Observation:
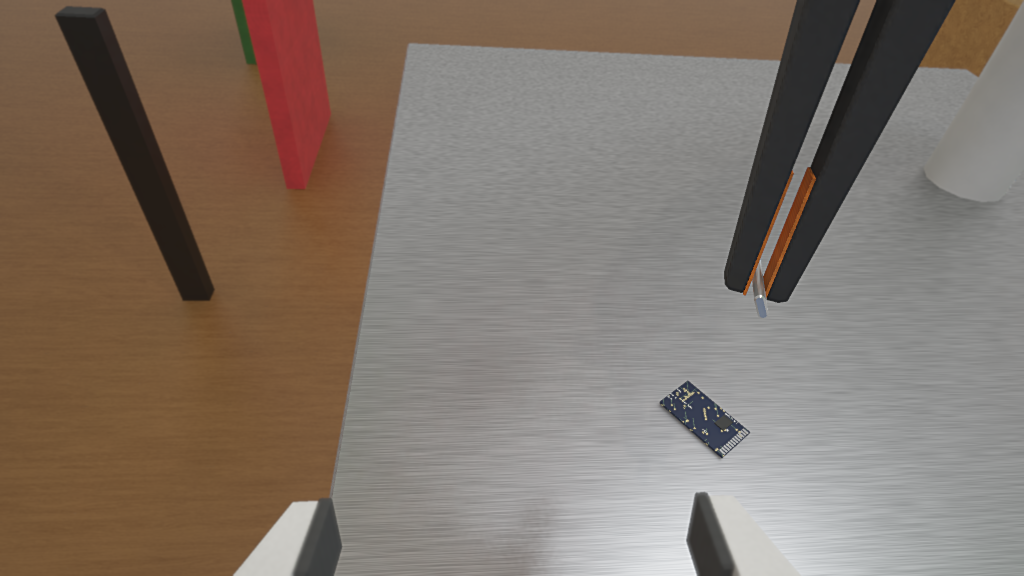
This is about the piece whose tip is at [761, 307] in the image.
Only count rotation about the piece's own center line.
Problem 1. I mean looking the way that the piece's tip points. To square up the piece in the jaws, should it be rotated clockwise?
no
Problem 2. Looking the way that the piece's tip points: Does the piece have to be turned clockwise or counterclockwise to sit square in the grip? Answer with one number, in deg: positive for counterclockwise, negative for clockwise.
30.0
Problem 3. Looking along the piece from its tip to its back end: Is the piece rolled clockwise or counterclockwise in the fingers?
counterclockwise
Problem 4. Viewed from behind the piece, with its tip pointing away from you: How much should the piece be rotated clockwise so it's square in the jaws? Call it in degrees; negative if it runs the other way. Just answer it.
-30.0
